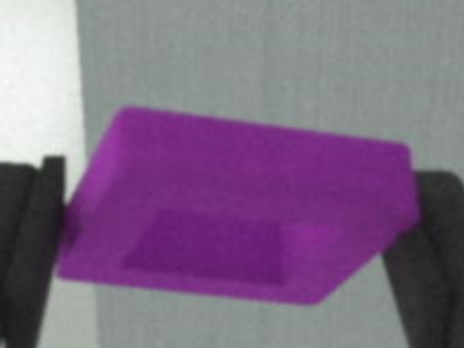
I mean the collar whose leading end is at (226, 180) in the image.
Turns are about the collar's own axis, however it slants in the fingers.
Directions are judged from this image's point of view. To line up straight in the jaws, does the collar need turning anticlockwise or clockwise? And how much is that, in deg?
14.7° anticlockwise
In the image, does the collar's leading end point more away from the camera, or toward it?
Away
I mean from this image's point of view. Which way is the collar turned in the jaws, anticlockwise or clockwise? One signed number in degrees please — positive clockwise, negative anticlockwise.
14.7
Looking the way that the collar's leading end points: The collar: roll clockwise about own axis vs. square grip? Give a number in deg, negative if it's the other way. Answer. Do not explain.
14.7
